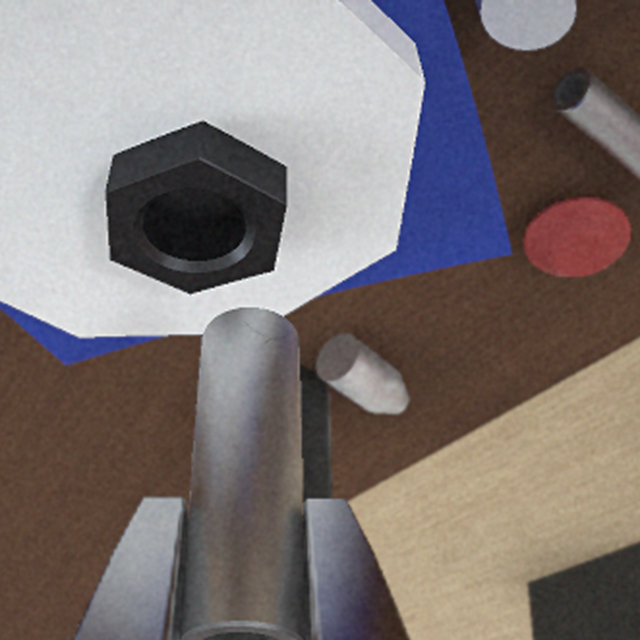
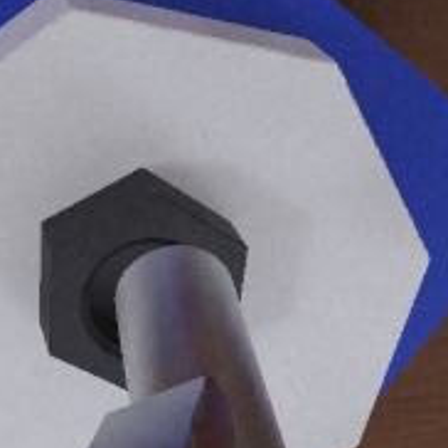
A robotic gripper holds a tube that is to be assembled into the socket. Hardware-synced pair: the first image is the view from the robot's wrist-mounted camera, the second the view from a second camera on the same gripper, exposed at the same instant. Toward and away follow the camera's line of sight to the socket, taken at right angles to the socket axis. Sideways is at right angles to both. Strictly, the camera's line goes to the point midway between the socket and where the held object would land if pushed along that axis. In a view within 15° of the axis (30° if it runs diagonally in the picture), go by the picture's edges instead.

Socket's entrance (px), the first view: (193, 233)
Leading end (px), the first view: (250, 342)
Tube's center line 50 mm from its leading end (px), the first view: (244, 549)
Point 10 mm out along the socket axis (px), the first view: (190, 265)
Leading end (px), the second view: (175, 299)
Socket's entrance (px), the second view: (148, 302)
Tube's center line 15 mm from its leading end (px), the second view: (187, 350)
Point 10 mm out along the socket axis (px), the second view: (160, 327)
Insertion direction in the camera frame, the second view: [-0.29, -0.60, 0.74]
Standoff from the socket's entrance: 26 mm
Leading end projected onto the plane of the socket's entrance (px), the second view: (141, 234)
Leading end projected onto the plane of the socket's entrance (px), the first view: (252, 252)
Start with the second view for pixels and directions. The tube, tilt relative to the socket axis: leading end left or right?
Right
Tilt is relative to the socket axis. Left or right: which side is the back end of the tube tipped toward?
Left
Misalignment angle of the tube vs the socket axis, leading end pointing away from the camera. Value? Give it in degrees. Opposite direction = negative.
-1
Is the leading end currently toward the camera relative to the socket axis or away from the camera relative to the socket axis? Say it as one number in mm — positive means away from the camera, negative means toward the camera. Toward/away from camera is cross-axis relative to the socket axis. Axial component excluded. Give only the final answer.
-14
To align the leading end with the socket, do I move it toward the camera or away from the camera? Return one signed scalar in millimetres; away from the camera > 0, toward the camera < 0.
14
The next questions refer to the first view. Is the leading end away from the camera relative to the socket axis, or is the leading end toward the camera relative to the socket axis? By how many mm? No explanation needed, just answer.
Away, 6 mm
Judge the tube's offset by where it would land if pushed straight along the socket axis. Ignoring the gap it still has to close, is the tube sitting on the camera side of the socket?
No
